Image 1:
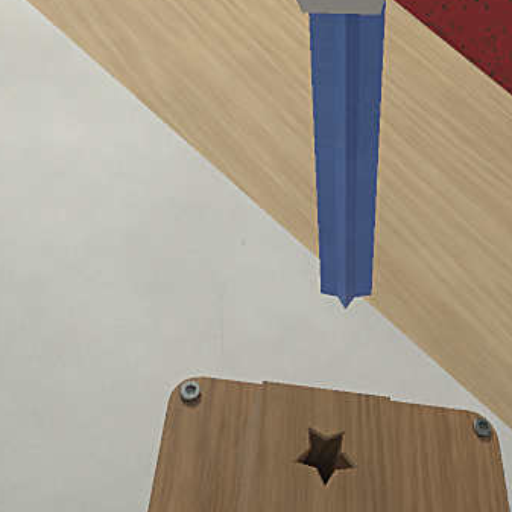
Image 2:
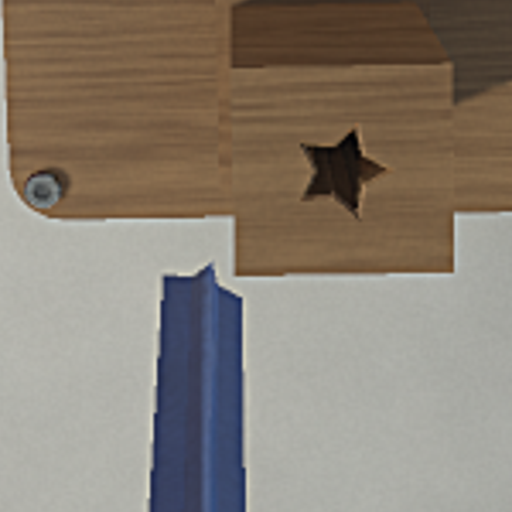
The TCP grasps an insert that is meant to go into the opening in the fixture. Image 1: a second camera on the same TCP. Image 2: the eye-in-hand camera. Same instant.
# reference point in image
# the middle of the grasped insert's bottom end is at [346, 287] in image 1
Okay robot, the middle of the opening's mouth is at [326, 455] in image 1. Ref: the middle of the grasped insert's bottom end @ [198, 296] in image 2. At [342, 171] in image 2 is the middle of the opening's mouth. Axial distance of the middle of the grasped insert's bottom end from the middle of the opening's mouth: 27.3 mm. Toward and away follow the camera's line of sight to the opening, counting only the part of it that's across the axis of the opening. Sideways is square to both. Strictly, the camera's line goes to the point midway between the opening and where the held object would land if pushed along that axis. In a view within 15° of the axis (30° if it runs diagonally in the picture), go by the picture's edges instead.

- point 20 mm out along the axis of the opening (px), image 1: [357, 403]
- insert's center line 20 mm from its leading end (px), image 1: [346, 202]
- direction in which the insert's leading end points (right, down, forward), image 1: [0.00, 0.68, 0.73]
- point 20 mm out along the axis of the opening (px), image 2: [356, 231]
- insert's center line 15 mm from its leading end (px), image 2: [195, 401]
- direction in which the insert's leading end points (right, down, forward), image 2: [0.01, -0.38, 0.92]
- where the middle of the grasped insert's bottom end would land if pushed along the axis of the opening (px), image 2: [203, 204]
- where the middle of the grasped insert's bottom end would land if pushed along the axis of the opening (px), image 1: [309, 369]
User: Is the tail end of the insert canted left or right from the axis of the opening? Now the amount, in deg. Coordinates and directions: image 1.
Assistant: 14° left
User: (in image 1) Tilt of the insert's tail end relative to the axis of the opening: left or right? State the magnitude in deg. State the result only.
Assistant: 14° left
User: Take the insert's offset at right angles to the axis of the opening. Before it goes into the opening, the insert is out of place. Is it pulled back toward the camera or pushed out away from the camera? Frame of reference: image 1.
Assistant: Pushed out
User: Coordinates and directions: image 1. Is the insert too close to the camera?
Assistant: No.
